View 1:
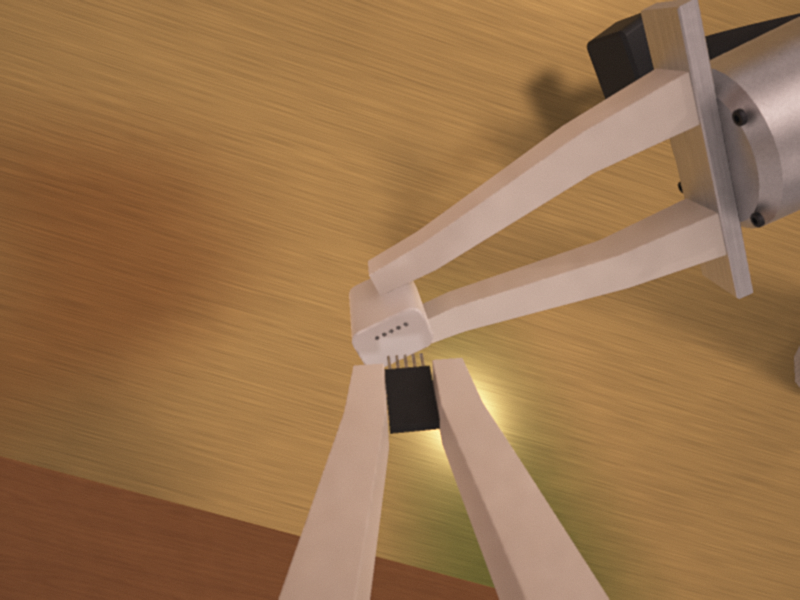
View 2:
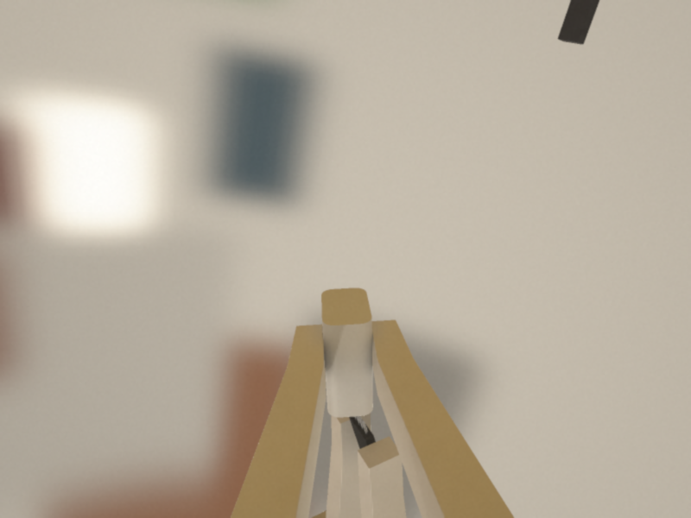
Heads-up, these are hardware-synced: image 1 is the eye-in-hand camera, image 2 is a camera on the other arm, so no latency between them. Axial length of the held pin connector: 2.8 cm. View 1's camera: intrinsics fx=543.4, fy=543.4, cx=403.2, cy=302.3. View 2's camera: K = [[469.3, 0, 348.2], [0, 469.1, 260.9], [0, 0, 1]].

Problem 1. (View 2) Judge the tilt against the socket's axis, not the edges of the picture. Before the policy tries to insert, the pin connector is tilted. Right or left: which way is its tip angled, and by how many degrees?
Left, 11.4 degrees
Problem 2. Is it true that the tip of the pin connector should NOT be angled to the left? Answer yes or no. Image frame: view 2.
yes
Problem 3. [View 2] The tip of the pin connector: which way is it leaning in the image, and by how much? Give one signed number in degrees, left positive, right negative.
11.4°
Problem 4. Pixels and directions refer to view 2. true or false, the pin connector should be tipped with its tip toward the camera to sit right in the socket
false
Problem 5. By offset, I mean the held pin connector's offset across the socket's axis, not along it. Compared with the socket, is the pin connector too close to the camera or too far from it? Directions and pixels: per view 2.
Too close
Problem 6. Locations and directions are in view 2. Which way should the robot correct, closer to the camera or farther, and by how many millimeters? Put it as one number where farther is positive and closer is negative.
+0.9 mm
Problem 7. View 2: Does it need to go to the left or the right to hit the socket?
left
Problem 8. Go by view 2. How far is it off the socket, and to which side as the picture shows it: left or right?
5.8 mm to the right
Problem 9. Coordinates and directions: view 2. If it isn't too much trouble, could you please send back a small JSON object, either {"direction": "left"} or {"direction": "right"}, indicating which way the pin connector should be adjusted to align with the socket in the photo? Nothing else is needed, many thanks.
{"direction": "left"}
